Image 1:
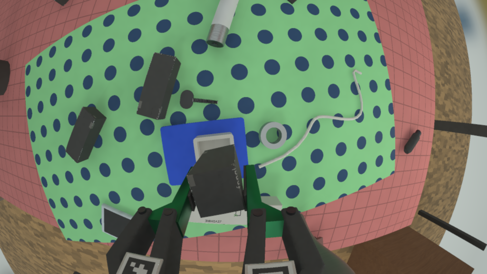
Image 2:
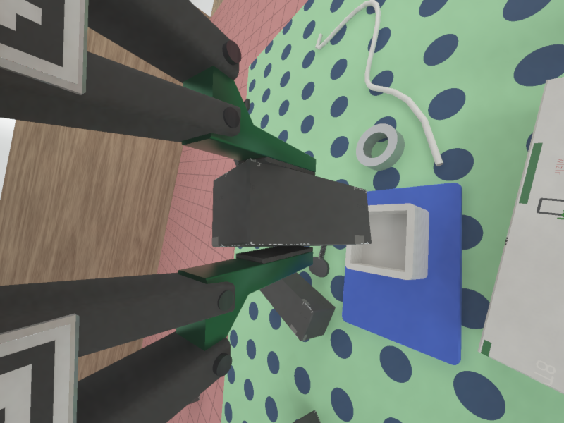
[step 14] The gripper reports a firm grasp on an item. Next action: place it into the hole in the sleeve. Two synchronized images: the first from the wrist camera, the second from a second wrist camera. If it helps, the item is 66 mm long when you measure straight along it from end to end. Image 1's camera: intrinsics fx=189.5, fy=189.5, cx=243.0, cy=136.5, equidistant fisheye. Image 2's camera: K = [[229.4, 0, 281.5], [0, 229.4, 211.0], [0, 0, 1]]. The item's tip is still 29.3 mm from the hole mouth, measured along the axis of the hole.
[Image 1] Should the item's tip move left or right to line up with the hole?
left
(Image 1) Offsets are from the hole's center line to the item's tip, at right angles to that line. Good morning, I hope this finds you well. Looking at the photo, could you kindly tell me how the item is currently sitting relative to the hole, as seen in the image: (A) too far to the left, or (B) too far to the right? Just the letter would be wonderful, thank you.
B
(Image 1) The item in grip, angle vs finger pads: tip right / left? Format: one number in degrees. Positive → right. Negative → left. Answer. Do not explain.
-3.6
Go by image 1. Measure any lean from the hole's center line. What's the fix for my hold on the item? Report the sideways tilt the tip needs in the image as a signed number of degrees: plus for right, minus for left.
-3.9°
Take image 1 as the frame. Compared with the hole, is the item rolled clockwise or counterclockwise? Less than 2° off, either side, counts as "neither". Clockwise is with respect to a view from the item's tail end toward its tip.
counterclockwise
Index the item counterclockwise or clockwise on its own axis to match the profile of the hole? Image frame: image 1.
clockwise
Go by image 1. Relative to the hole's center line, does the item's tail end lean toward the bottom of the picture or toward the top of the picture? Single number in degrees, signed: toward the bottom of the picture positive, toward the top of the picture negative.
0.3
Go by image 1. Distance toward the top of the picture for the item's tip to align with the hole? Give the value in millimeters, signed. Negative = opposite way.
-1.6
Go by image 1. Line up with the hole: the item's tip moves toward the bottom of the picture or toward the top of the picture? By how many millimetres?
1.6 mm down
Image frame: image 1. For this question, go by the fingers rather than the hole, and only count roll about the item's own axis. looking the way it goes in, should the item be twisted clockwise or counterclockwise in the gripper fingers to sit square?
clockwise
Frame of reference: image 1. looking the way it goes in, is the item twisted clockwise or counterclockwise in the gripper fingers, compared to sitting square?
counterclockwise
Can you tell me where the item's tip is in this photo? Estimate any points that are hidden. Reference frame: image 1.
(223, 161)
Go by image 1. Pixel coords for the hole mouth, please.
(215, 155)
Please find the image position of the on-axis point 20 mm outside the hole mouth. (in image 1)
(214, 160)
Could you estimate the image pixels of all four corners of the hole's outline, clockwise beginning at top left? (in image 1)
(196, 141), (229, 137), (233, 169), (201, 173)
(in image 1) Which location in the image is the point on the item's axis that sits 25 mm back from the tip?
(221, 170)
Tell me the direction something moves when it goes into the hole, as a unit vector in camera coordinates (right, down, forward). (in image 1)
[-0.12, -0.12, 0.99]
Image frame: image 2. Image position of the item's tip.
(346, 219)
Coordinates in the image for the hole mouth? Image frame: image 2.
(376, 238)
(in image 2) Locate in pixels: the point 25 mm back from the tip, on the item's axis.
(313, 216)
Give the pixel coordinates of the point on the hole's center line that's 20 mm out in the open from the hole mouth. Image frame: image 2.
(357, 235)
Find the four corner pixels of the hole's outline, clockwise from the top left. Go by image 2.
(353, 211), (407, 210), (404, 272), (350, 263)
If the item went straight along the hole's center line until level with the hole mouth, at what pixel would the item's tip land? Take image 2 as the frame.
(375, 226)
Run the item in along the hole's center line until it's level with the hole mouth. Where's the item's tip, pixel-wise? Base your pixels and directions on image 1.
(222, 154)
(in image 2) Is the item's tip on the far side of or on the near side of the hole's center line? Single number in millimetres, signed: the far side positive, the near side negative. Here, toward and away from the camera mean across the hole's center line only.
1.9
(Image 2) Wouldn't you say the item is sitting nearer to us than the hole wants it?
No
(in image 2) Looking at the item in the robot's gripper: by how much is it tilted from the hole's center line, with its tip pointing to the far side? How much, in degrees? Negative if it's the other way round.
0.5
